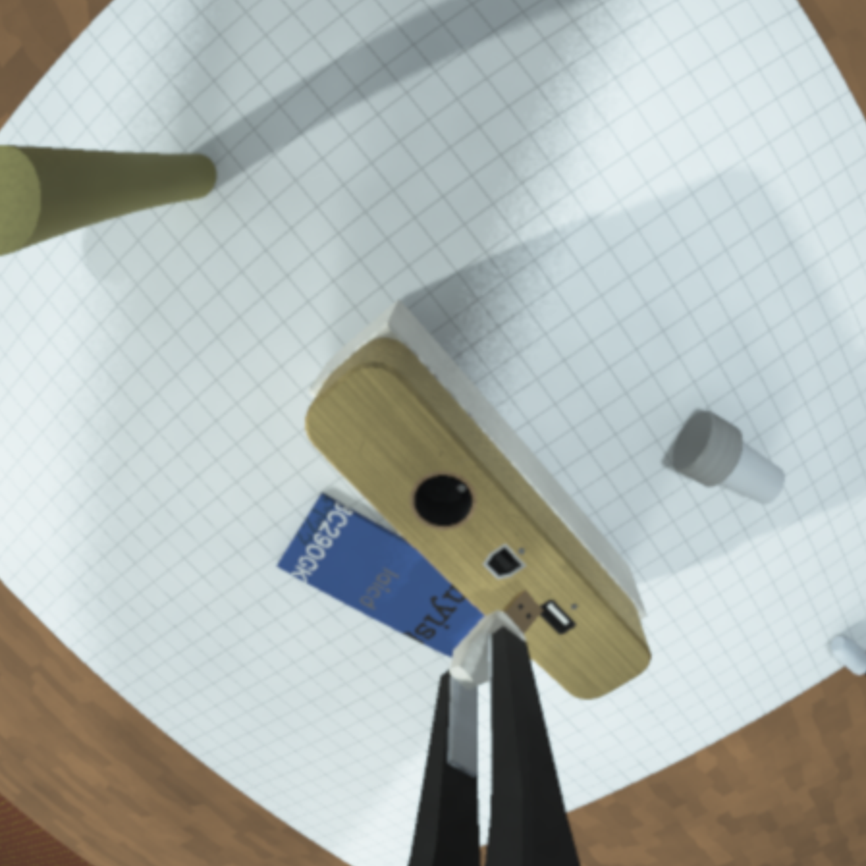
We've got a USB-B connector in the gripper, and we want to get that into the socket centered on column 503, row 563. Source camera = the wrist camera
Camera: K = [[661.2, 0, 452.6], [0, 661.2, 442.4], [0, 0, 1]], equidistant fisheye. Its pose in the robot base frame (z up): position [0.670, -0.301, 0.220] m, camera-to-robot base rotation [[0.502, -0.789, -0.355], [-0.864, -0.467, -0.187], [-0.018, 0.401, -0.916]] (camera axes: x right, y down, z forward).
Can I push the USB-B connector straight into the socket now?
Not yet. Swing the USB-B connector's back end 34 degrees right and 2 degrees to the near side, pivoting on its tip. Turn it 8 degrees clockwise, as seen from its back end. Shift the USB-B connector 5.6 mm left and 8.4 mm to the near side. Then push it straight in.
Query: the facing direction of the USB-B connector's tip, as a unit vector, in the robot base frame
[0.37, -0.42, -0.83]
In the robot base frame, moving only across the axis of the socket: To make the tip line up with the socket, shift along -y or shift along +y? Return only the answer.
+y
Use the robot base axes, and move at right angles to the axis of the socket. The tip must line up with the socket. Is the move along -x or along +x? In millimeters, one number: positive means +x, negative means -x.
3.2
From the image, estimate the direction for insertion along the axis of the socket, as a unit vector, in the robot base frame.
[0.00, 0.00, -1.00]
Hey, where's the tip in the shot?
(526,603)
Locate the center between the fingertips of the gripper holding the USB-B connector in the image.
(482,655)
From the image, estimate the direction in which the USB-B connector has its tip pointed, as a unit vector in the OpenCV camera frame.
[0.56, -0.43, 0.71]
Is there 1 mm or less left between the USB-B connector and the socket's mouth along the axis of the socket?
no
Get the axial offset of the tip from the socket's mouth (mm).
9.3 mm
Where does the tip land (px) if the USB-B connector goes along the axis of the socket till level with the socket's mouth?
(524,584)
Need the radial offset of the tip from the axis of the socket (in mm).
10.0 mm
